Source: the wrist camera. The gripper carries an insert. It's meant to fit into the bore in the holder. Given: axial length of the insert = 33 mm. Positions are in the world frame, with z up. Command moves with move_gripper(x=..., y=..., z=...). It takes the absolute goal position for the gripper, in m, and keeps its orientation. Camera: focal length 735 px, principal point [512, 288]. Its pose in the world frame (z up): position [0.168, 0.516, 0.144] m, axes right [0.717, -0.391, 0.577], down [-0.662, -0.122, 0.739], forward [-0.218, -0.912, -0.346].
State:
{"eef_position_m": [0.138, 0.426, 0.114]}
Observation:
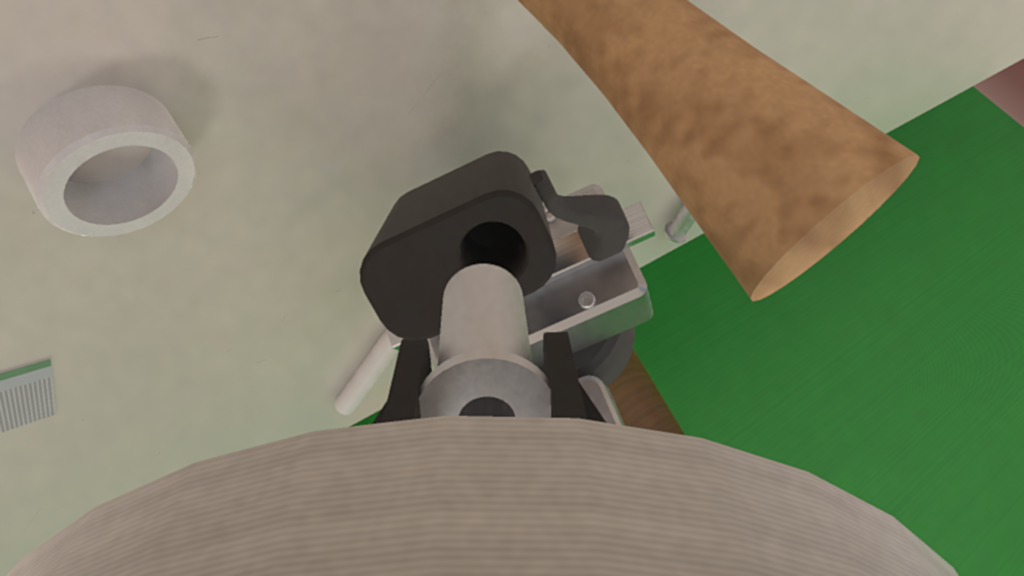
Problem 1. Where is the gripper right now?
[0.138, 0.426, 0.114]
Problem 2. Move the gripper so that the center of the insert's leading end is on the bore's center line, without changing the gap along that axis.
move_gripper(x=0.139, y=0.425, z=0.115)
